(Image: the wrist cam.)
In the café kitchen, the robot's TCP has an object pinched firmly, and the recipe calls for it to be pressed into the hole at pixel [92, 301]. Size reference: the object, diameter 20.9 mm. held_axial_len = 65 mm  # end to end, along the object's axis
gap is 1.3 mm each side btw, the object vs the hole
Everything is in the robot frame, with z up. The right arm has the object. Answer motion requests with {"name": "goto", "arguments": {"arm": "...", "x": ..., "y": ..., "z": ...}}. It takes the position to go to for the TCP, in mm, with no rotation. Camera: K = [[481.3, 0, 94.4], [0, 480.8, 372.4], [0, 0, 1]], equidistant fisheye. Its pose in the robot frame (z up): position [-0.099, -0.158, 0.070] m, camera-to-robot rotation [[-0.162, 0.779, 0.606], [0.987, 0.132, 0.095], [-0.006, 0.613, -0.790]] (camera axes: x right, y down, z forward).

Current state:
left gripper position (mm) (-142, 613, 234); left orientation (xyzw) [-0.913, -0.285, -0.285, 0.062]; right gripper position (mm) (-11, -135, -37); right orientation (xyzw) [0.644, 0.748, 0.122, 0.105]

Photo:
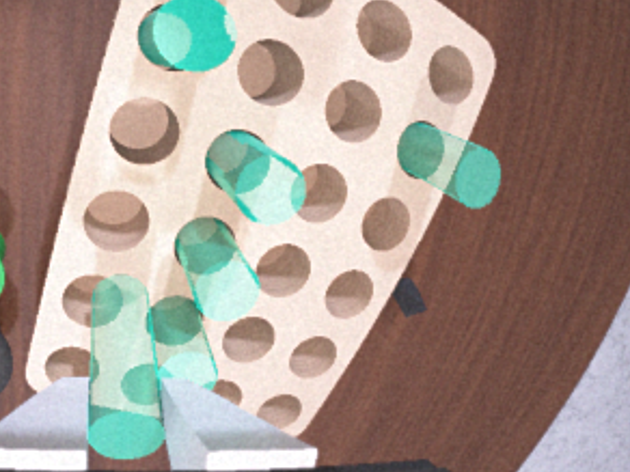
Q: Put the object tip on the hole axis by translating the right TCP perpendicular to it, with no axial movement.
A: {"name": "goto", "arguments": {"arm": "right", "x": -4, "y": -144, "z": -37}}
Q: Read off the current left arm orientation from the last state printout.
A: [-0.913, -0.285, -0.285, 0.062]
